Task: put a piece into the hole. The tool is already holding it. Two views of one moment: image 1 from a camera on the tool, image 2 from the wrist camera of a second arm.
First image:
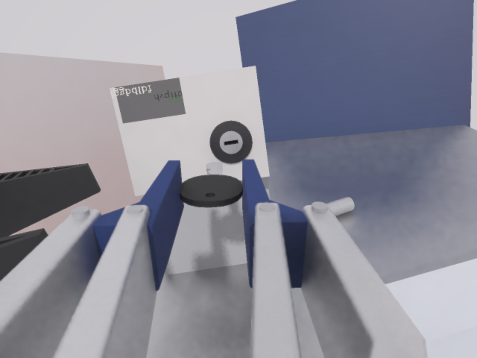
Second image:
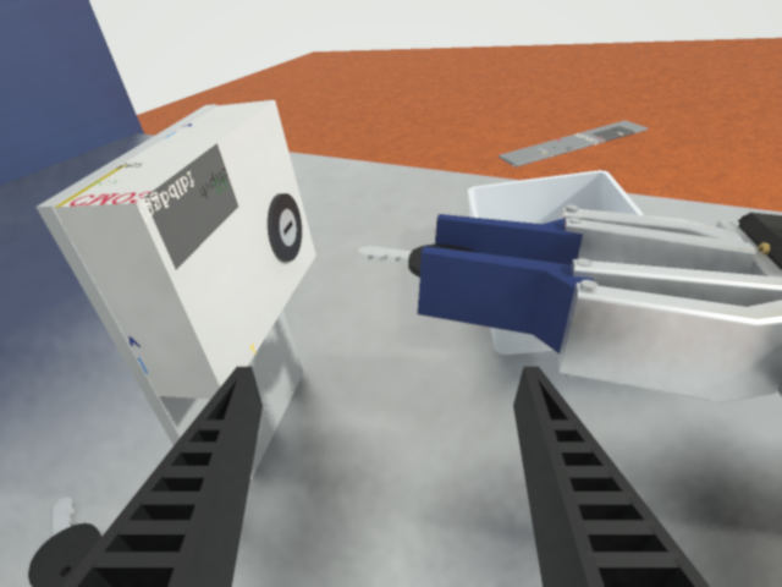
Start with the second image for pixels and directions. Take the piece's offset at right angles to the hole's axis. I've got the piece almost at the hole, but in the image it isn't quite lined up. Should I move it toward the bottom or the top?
top
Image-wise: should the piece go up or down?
Up
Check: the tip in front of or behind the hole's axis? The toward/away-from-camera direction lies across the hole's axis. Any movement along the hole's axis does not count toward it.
In front
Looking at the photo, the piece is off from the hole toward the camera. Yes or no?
Yes
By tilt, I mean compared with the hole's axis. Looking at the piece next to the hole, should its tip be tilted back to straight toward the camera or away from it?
Its tip should be tilted back away from the camera.
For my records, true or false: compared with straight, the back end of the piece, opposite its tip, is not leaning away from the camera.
False
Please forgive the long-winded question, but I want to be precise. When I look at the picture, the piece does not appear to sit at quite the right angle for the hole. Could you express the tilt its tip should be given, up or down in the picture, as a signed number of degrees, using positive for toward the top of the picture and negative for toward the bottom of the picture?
-8°
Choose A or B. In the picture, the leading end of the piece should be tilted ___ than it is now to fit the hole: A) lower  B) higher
A
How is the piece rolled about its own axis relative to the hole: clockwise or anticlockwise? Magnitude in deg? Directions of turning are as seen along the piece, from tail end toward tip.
Clockwise, 8 deg
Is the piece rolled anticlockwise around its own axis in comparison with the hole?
No
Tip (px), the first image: [214, 163]
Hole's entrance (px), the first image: [231, 142]
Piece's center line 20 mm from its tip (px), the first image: [212, 178]
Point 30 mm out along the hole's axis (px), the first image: [231, 149]
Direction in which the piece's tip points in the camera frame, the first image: [-0.03, -0.38, 0.93]
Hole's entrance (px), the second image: [288, 227]
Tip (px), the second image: [358, 251]
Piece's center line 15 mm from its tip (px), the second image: [398, 256]
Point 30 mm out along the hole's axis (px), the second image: [360, 225]
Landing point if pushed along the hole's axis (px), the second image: [282, 253]
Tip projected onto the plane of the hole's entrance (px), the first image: [217, 153]
